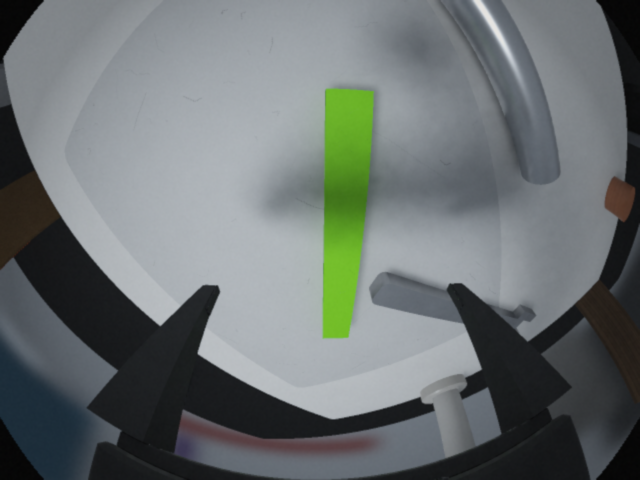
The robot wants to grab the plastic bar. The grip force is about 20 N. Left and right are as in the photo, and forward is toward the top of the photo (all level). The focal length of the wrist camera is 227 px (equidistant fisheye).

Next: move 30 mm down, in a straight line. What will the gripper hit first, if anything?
Nothing

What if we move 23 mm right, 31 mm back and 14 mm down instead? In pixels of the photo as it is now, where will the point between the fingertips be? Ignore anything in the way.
(373, 311)

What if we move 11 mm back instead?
(337, 308)

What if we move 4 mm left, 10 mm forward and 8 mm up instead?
(331, 287)
